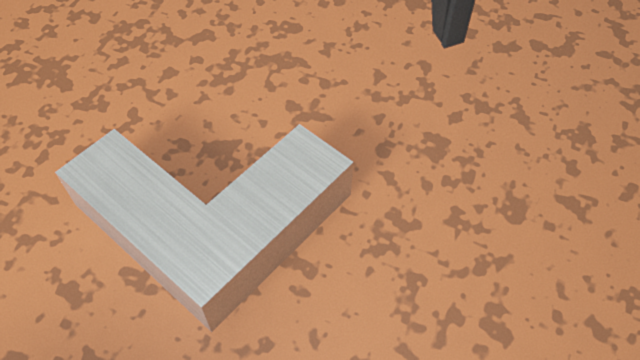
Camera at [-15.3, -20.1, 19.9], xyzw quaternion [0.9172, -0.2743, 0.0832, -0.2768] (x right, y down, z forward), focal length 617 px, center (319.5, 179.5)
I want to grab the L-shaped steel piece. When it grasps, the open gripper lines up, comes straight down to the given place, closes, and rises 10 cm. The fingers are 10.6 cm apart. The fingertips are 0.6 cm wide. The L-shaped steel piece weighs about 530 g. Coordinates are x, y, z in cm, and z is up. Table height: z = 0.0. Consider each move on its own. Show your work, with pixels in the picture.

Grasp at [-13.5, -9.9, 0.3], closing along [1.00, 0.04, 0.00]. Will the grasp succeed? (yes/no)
Open fingertips: [59, 349] and [325, 188]
Their height above the table: 0.3 cm
Way in: a finger hits the L-shaped steel piece at [324, 153].
Answer: no

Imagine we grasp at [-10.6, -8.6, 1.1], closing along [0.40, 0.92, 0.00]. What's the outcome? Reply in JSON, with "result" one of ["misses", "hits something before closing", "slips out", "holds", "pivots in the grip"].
Open fingertips: [239, 80] and [274, 325]
Their height above the table: 1.1 cm
Way in: clear.
The fingers overlap it by 1.1 cm from their tips.
Width at the pads: 3.9 cm
Once gripped, the pads press on it about 25° from head-on.
Weight: about 530 g
Center of mass: [208, 215], 1.9 cm horizontally from the middle of where it's gripped
That's more twist than the pads can resist.
Answer: {"result": "pivots in the grip"}
